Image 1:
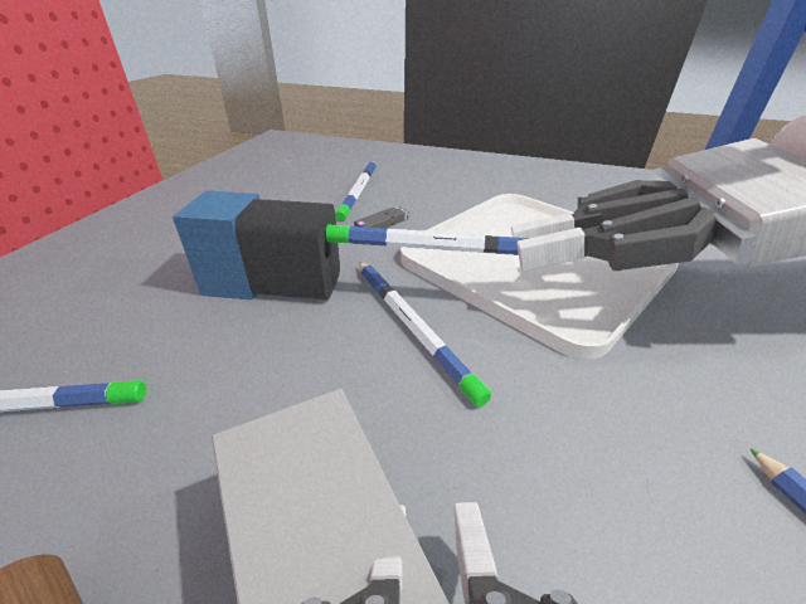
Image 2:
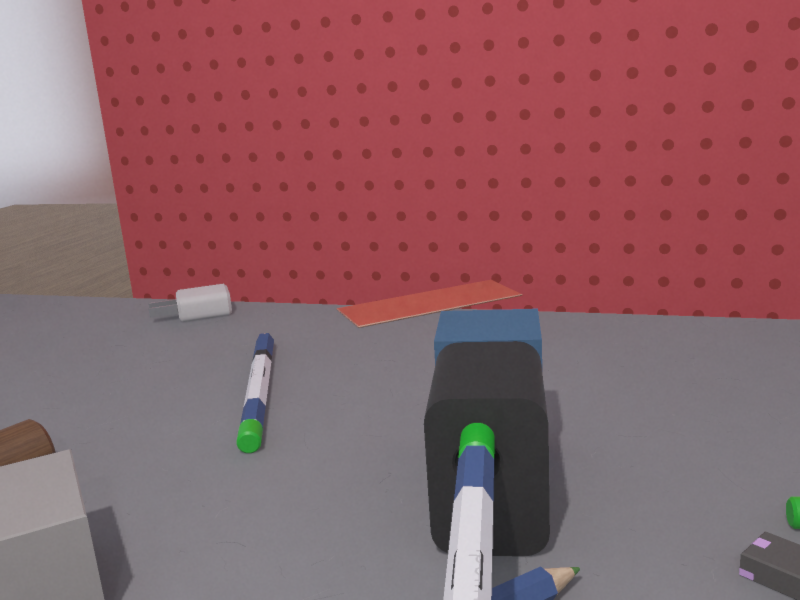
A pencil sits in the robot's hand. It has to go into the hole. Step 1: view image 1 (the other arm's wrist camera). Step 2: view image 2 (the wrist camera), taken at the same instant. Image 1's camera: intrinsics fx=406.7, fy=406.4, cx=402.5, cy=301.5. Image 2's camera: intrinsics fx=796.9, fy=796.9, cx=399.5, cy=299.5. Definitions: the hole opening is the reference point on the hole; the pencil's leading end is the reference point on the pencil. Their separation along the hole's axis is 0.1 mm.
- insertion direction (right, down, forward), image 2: [0.12, -0.30, 0.95]
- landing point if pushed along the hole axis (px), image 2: (477, 436)
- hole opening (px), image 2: (477, 463)
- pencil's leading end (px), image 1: (326, 233)
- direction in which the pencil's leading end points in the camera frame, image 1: [-0.99, -0.08, 0.09]
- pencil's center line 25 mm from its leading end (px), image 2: (475, 476)
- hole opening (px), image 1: (328, 246)
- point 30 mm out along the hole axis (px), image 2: (474, 515)
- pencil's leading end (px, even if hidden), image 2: (477, 436)
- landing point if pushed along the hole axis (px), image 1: (326, 233)
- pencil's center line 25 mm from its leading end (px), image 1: (366, 236)

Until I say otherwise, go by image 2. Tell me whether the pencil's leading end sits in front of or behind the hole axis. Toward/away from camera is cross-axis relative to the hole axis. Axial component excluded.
in front

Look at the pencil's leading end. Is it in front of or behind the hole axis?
in front
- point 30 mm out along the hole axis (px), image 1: (374, 250)
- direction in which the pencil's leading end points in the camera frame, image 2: [0.12, -0.30, 0.95]
